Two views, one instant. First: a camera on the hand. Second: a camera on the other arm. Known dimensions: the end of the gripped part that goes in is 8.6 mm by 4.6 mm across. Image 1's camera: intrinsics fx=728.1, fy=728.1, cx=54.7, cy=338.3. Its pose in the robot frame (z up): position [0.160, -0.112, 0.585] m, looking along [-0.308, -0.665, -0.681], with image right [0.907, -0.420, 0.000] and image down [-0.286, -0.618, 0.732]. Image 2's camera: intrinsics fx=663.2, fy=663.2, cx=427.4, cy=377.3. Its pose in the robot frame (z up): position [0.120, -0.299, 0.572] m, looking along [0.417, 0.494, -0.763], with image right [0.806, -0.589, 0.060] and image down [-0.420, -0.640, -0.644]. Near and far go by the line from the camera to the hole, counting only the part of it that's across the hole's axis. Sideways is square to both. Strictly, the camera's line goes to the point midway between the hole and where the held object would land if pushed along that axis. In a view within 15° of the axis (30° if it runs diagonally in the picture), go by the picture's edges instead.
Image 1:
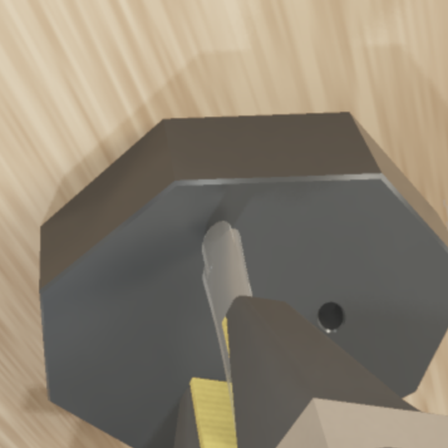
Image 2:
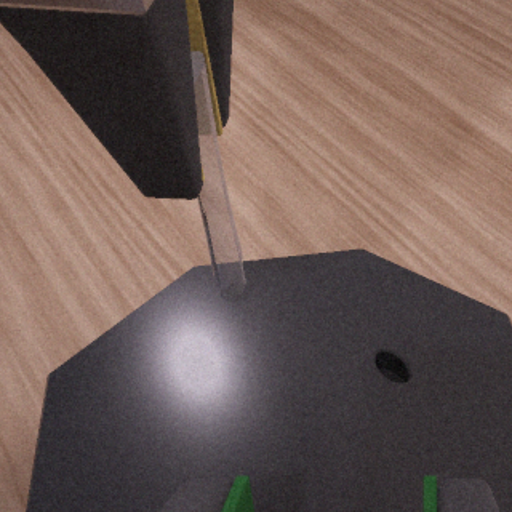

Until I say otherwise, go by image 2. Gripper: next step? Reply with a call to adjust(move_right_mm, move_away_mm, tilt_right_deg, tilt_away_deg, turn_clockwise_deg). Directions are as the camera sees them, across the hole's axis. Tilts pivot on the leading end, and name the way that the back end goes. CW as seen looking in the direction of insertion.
adjust(28.0, -22.5, 0, 0, -36)

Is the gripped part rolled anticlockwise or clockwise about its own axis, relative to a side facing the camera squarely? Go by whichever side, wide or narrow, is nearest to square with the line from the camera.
clockwise
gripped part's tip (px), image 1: [216, 238]
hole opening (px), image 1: [331, 317]
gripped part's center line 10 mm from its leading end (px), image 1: [224, 275]
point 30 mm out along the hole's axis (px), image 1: [374, 437]
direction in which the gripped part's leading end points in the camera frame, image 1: [0.00, -0.73, 0.68]
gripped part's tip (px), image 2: [233, 287]
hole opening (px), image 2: [392, 365]
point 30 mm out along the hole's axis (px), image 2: [395, 234]
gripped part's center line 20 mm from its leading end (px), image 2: [214, 200]
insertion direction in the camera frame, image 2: [-0.06, 0.64, 0.76]
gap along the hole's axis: 2 mm
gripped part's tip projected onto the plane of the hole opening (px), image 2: [235, 295]
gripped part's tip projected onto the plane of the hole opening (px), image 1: [214, 230]
